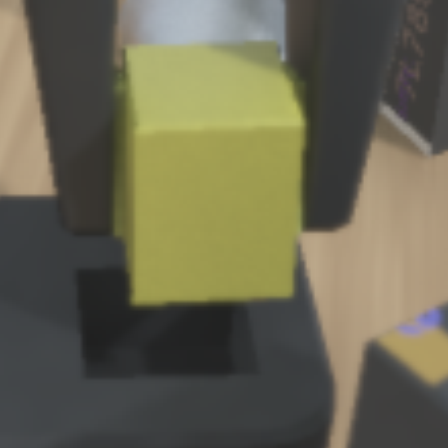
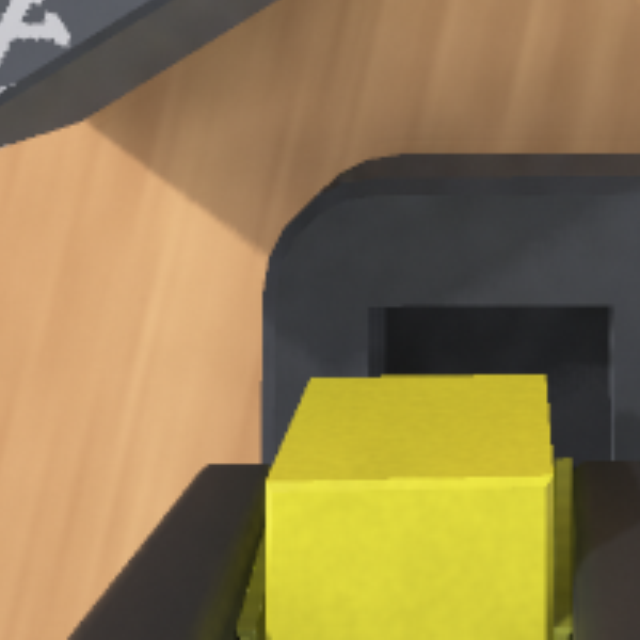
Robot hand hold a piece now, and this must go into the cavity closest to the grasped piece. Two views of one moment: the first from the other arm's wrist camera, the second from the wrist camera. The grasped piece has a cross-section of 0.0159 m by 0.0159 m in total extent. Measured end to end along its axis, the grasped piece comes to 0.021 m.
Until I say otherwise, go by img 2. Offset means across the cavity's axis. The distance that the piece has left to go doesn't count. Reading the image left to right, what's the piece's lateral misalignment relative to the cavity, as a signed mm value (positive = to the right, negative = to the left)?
-3 mm
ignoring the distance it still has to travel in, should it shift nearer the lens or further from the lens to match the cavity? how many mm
nearer the lens, 3 mm
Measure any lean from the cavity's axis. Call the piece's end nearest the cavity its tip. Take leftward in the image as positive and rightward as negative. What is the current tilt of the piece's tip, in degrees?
2°
